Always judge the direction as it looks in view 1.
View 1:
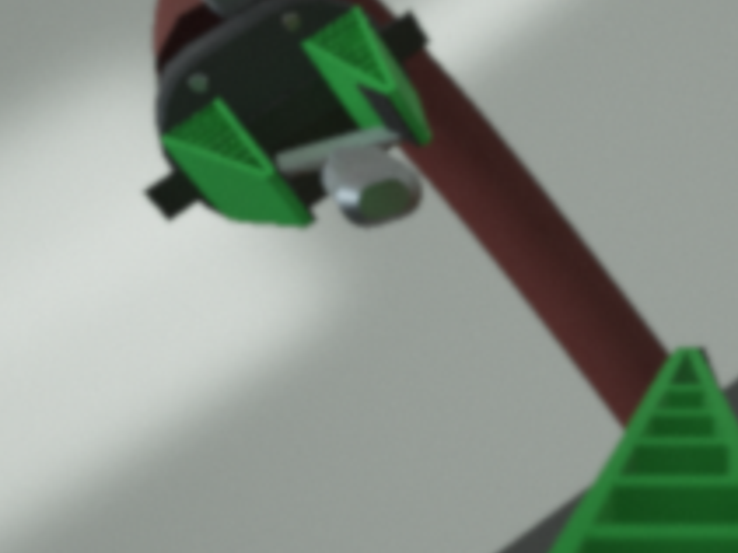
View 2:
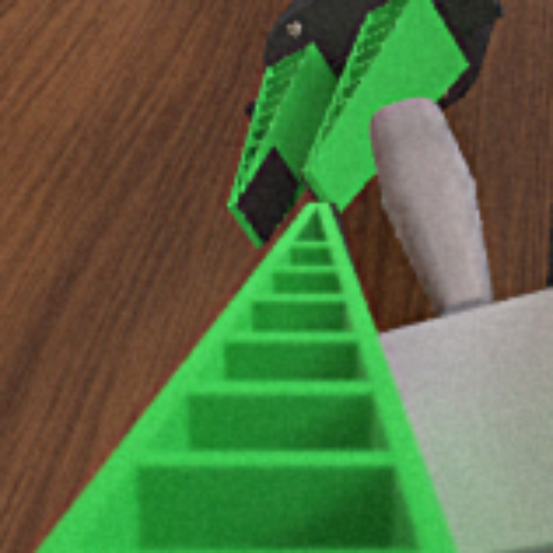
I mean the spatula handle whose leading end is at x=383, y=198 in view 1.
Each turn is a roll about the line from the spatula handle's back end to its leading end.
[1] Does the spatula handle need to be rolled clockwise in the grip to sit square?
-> no
